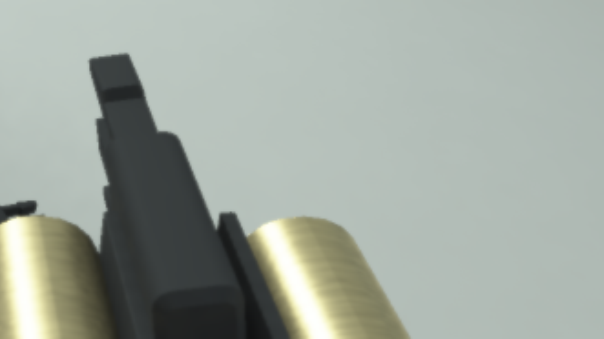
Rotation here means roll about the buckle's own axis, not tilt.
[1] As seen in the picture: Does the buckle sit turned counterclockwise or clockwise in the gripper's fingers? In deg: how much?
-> 10° counterclockwise
